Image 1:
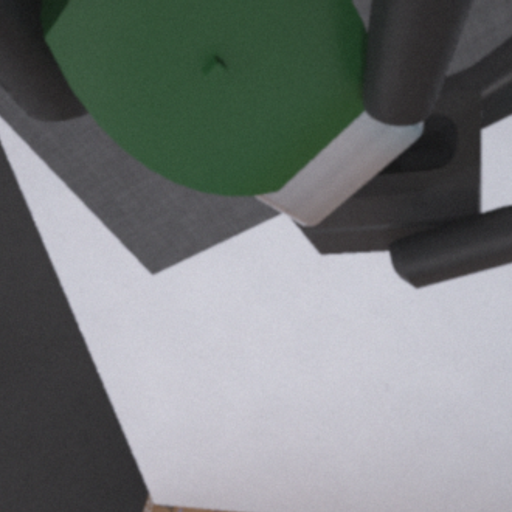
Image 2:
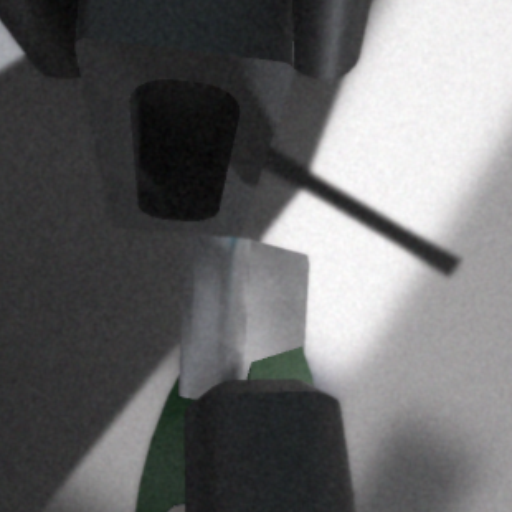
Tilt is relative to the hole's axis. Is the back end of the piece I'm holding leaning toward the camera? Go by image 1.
No.
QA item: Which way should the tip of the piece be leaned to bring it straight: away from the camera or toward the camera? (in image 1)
The tip should be leaned 8° away from the camera.
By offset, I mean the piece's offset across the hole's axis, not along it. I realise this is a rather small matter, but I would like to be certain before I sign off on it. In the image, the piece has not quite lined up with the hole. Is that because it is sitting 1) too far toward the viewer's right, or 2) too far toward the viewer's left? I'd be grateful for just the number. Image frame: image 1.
2
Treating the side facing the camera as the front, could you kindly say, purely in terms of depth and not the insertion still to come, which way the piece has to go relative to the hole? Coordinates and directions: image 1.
Toward the back
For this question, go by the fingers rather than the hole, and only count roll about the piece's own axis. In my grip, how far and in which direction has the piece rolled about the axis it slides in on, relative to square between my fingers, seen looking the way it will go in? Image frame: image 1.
25° counterclockwise
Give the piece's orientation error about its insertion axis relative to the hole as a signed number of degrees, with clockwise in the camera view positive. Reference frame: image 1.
-29°
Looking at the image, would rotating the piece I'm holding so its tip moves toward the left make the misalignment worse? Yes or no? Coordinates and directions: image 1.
No
